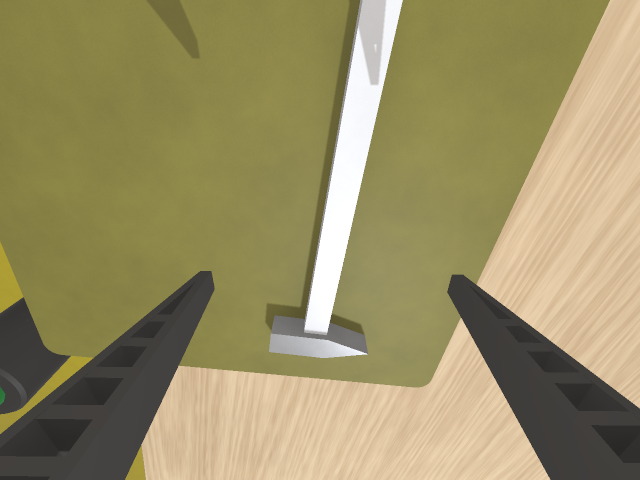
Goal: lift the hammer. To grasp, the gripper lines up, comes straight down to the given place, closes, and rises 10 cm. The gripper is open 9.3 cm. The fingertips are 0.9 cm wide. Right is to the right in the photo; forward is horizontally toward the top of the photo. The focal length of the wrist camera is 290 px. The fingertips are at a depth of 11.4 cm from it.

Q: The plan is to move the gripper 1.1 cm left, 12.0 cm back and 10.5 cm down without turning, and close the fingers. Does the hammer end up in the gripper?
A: Yes
